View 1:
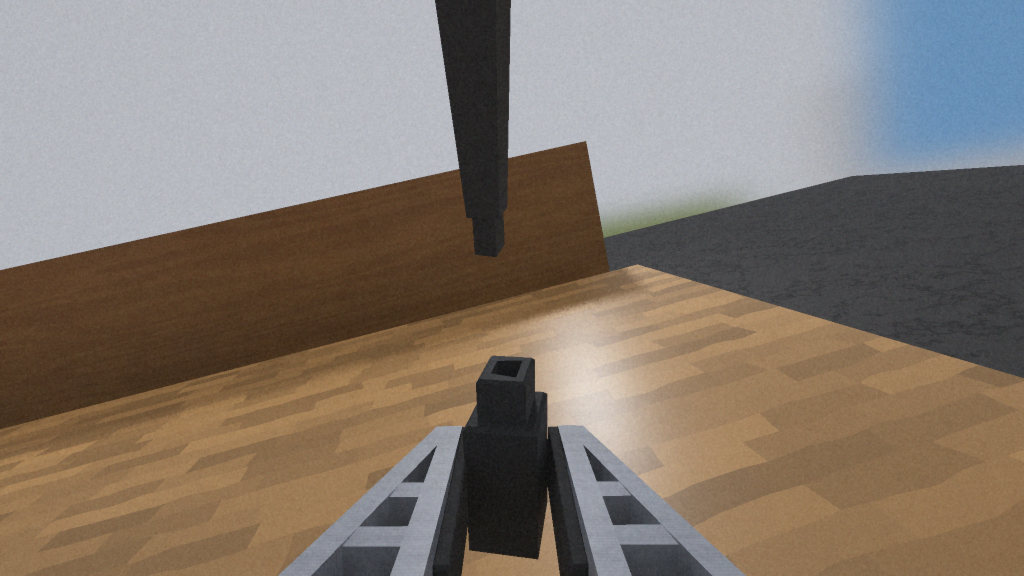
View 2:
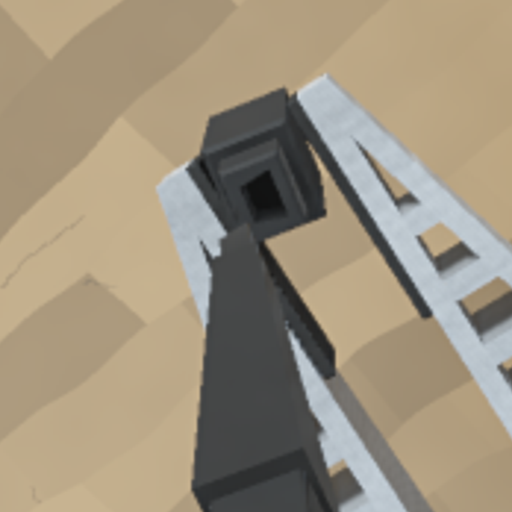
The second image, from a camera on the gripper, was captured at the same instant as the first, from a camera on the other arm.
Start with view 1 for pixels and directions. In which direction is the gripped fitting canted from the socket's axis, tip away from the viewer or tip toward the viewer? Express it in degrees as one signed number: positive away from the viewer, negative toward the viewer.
9
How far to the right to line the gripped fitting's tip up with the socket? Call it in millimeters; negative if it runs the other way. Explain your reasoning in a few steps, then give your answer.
Tip at x=489, y=250, socket at x=506, y=367
Gap along the axis ≈ 14.9 mm
Pushed straight in, it lands at x=493, y=366
Its miss has a component of 12.9 px to the left
Scale that way ≈ 7.96 px/mm
Offset = 12.9 / 7.96 = 1.6 mm
Answer: 1.6
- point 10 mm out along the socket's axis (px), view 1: x=504, y=290
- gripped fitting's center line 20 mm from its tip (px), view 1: x=478, y=62
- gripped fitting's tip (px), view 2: x=241, y=249
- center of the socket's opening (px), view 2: x=263, y=199
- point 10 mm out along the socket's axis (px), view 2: x=261, y=227
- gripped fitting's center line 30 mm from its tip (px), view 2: x=264, y=441
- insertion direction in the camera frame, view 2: [-0.03, -0.31, 0.95]
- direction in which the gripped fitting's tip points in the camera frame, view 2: [-0.11, -0.44, 0.89]
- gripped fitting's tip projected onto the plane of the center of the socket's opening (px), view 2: x=246, y=204
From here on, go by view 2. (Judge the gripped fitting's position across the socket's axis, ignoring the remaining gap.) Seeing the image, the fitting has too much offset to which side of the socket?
The left
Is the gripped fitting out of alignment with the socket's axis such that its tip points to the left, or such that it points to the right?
left
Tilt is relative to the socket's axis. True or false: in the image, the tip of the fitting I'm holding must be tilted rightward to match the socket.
True
